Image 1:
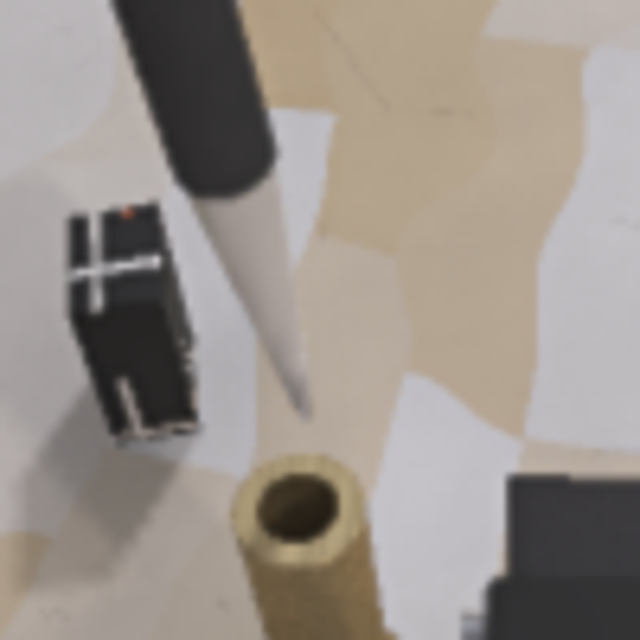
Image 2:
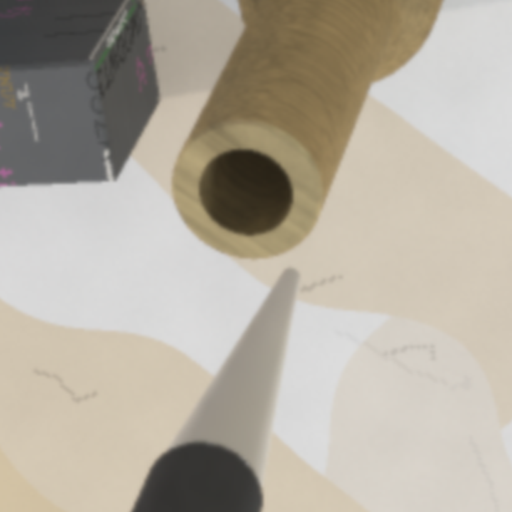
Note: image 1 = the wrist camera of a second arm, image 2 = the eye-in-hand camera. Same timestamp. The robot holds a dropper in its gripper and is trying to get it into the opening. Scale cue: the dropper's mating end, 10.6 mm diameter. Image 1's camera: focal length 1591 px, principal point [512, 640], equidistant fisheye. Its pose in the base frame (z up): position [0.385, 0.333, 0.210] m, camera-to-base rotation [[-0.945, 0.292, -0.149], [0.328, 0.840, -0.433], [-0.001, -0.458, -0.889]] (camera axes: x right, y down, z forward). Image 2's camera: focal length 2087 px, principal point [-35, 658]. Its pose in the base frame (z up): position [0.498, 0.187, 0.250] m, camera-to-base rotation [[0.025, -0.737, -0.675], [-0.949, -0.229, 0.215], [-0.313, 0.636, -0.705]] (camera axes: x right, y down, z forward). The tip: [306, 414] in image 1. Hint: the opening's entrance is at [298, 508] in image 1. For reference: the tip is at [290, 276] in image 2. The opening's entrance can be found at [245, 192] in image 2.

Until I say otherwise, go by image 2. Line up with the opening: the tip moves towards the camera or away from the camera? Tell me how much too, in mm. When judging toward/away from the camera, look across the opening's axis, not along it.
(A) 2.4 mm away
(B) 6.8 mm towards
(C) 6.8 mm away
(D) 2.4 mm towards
D
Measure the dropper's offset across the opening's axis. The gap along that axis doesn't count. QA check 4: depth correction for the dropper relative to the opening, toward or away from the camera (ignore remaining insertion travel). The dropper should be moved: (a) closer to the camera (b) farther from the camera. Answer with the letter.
a
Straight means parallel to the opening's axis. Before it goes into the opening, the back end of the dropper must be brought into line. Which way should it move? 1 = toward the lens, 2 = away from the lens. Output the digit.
2
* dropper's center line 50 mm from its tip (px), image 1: [219, 142]
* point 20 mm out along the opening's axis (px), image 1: [279, 419]
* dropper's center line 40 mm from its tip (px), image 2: [219, 455]
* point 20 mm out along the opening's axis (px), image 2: [205, 280]
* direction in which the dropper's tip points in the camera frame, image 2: [0.29, -0.58, 0.76]
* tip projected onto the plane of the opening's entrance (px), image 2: [306, 237]
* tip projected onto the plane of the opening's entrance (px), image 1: [314, 452]
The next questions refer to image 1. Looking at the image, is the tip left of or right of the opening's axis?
right
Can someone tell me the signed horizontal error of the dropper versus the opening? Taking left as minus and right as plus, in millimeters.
+3.5 mm
